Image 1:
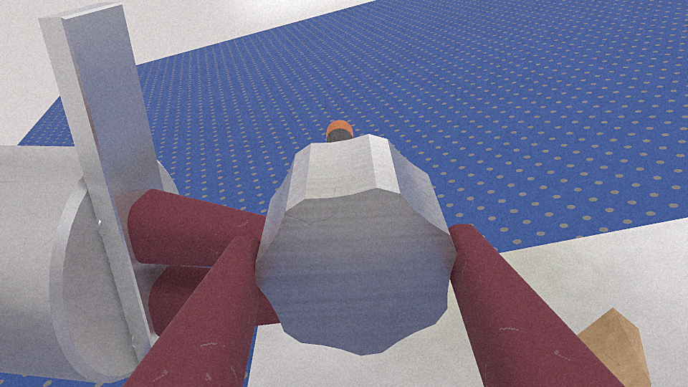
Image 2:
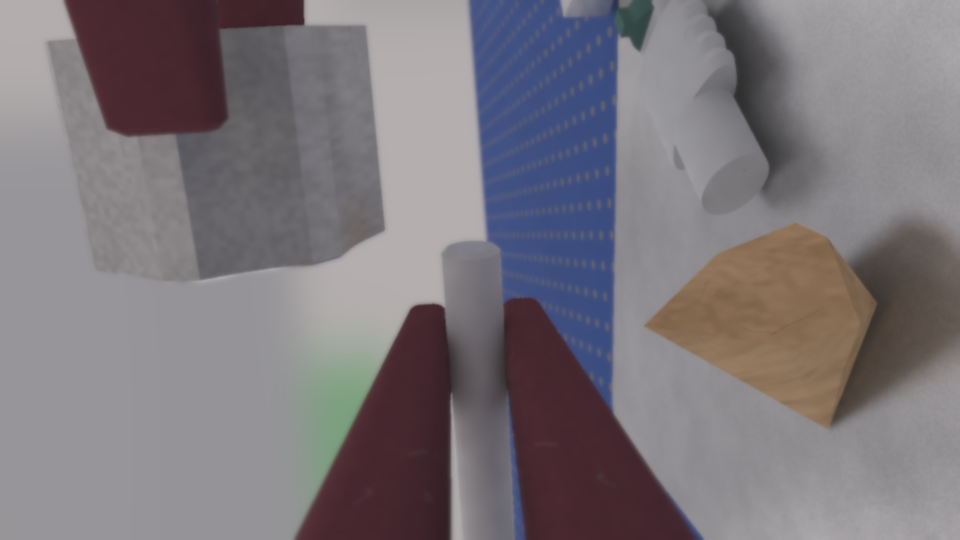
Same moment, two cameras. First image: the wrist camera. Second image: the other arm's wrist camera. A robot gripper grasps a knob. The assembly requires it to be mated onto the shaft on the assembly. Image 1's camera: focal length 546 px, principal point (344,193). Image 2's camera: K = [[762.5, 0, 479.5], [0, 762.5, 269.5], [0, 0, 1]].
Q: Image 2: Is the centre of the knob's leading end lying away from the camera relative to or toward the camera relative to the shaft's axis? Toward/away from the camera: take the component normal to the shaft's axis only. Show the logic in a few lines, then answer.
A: Image 2: leading end at (245,240), shaft at (470,246)
Image 1: leading end at (352,210), shaft at (342,311)
Let g be the gap along the axis, d the offset away from image 2's camera, and s the offset to the right in image 2
s ≈ -25.3 mm
In image 2 it looks 2.3 mm out along the axis: 0.97 g + 0.26 d + 0.04 s = 2.3
In image 1 it looks 2.4 mm across the axis (right is positive): 0.98 d + 0.19 s = 2.4
Solving: g = 1.4 mm, d = 7.4 mm
=> away
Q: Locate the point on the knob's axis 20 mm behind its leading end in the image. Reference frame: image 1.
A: (356,266)
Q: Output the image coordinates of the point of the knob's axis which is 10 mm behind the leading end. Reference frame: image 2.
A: (233,155)
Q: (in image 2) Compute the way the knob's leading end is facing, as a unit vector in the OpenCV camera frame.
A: [0.06, 0.96, 0.29]
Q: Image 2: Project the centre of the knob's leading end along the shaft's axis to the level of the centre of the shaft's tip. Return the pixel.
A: (247,252)
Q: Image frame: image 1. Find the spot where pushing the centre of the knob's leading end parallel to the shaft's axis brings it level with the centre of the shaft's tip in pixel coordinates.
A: (352,206)
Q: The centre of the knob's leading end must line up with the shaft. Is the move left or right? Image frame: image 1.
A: left
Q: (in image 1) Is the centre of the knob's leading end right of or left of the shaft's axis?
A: right
